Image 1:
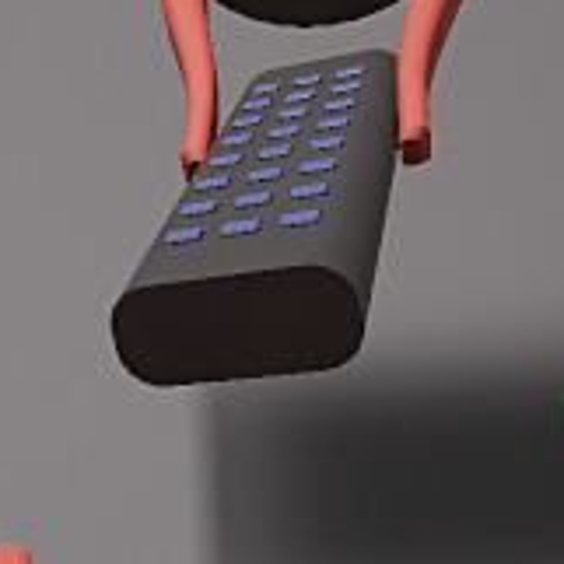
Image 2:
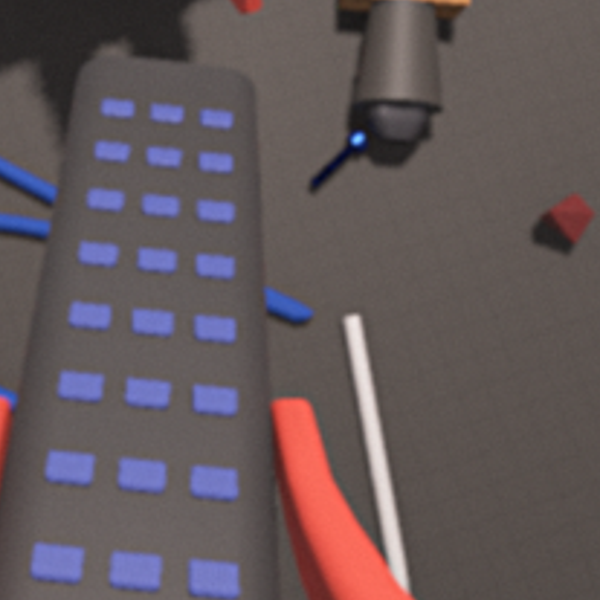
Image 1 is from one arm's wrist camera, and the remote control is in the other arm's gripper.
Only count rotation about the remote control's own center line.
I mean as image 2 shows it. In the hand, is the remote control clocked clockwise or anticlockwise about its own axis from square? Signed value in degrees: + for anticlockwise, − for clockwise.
-4.8
